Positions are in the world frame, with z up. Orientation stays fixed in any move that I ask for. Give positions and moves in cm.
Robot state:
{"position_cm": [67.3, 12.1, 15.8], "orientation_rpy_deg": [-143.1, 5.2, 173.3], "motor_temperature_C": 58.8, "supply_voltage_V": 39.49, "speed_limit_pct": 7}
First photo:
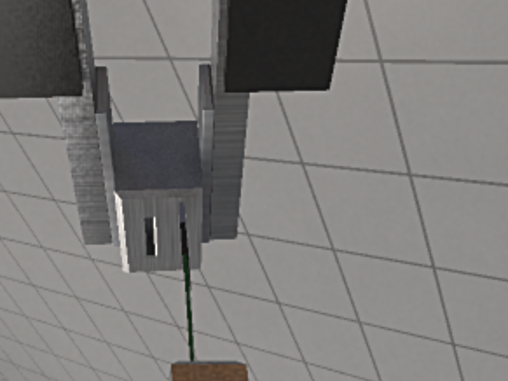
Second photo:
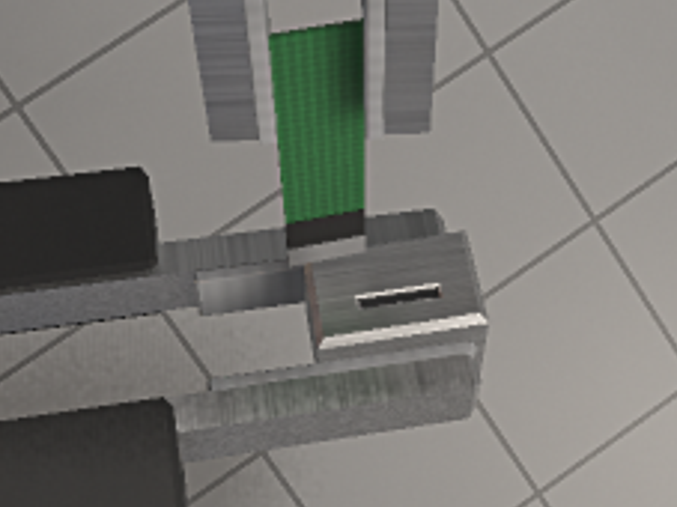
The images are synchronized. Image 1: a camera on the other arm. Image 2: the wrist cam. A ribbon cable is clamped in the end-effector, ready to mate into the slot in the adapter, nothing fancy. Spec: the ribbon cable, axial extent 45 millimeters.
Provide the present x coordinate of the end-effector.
67.3 cm
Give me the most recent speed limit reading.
7%
